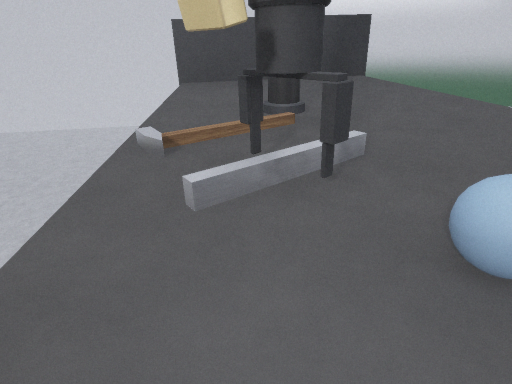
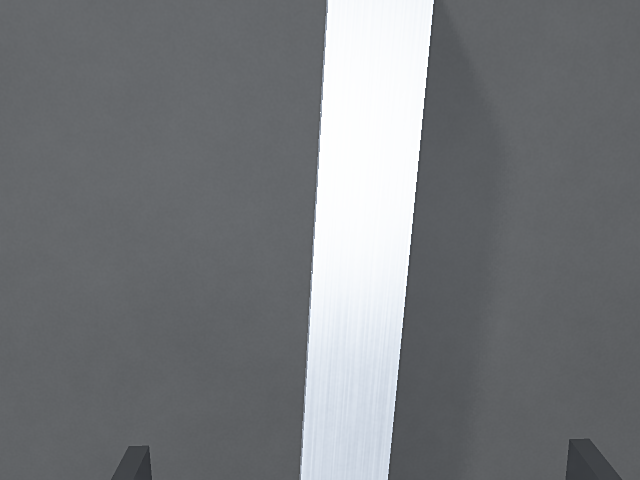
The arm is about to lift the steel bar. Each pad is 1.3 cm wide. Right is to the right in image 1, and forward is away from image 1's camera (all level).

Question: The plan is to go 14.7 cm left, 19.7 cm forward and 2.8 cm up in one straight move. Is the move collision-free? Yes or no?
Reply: No
